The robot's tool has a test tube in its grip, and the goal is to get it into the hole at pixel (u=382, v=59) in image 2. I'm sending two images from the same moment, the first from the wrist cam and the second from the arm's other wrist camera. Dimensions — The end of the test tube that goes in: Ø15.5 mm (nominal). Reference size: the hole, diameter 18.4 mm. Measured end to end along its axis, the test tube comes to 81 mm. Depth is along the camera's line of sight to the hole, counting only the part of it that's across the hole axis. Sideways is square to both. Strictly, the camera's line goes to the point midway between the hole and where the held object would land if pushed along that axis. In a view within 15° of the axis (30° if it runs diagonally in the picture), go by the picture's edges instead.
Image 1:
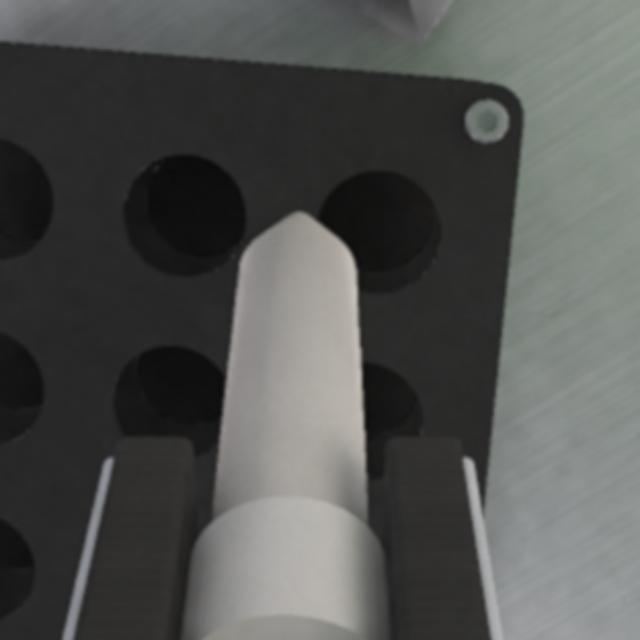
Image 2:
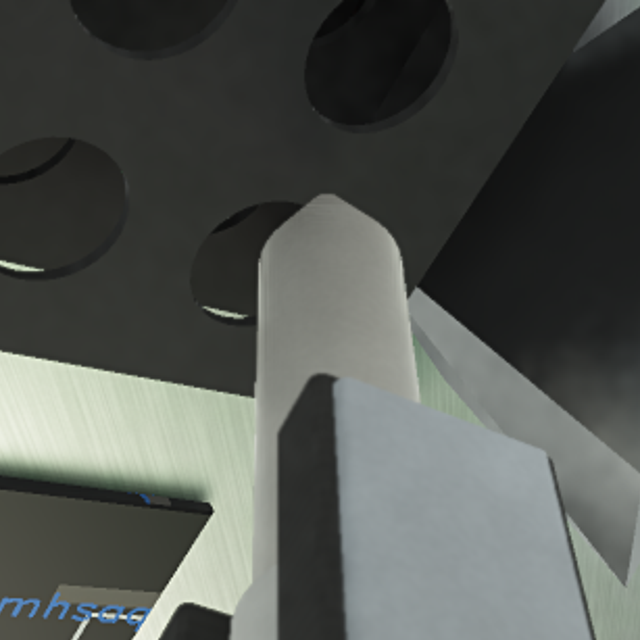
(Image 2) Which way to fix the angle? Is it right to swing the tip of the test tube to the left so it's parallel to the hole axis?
Yes

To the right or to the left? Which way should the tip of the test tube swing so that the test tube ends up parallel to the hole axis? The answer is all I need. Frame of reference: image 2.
Left

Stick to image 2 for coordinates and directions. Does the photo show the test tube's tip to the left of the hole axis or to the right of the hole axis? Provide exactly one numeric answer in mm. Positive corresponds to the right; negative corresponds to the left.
-14.6

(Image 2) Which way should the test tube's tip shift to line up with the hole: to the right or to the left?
Right

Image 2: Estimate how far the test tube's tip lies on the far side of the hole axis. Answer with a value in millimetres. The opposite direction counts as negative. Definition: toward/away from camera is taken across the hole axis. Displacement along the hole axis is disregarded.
8.8

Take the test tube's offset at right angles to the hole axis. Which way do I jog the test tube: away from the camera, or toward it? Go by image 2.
toward

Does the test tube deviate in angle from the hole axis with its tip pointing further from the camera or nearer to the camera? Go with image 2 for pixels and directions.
Further
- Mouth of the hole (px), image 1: [184, 216]
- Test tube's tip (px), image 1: [299, 224]
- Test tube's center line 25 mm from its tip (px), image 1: [296, 322]
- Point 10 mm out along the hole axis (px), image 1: [173, 226]
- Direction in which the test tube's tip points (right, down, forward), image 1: [0.00, -0.49, 0.87]
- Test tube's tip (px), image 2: [326, 208]
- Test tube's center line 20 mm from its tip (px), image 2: [331, 303]
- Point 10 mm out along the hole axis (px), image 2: [420, 106]
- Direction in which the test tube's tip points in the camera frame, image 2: [0.00, -0.65, 0.76]
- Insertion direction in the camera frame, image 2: [-0.35, -0.70, 0.62]
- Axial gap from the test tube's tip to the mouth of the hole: 4.0 mm
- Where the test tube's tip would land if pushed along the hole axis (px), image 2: [313, 189]
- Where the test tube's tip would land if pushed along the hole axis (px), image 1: [300, 220]

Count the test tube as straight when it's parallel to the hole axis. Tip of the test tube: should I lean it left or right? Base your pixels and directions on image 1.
Right.

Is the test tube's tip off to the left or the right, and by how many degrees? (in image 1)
The left, 2°
